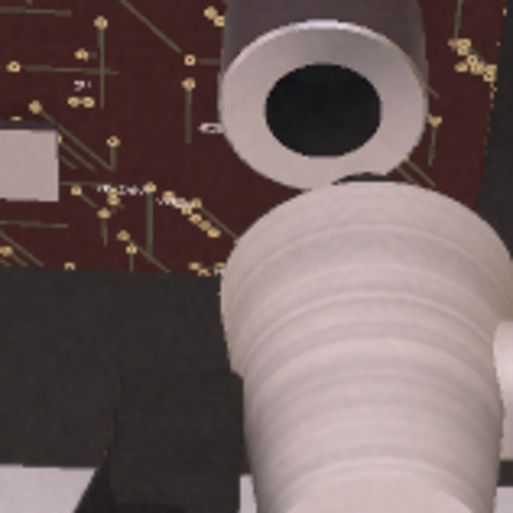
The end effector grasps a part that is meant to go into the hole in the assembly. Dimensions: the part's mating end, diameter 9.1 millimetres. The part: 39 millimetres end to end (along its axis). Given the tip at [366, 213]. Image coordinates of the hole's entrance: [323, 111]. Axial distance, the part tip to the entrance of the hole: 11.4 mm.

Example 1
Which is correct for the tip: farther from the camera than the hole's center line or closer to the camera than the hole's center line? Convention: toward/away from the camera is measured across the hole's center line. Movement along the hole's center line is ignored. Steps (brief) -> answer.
Tip at [366, 213], hole at [323, 111]
Gap along the axis ≈ 11.4 mm
Pushed straight in, it lands at [364, 131]
Its miss has a component of 20.4 px farther from the camera
Scale that way ≈ 9.11 px/mm
Offset = 20.4 / 9.11 = 2.2 mm
Final answer: Farther

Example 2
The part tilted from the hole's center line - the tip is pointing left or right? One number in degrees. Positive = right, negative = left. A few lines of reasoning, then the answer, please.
Tip at [366, 213]
30 mm back along its center line: [374, 468]
If it were straight, that would be at [371, 473]
The difference has a component of 3.4 px right
At about 13.63 px/mm, that's 3.4 / 13.63 = 0.2 mm
Its back end leans asin(0.2 / 30) = 0° that way
Final answer: 0

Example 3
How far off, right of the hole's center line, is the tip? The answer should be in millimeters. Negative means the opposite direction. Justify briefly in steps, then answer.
Tip at [366, 213], hole at [323, 111]
Gap along the axis ≈ 11.4 mm
Pushed straight in, it lands at [364, 131]
Its miss has a component of 41.0 px right
Scale that way ≈ 11.33 px/mm
Offset = 41.0 / 11.33 = 3.6 mm
Final answer: 3.6

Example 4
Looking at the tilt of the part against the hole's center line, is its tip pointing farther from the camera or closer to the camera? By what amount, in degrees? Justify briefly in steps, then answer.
If it were straight, the part would be seen about 39° from end-on
It's seen about 38° from end-on
Its back end leans 39 - 38 = 1° closer to the camera, so its tip points farther from the camera
Final answer: Farther, 1°

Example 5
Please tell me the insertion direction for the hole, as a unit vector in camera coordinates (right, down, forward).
[-0.01, -0.67, 0.74]

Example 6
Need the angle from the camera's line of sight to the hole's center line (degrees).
37°

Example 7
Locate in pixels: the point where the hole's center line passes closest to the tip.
[323, 192]

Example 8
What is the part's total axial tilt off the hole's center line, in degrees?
1°
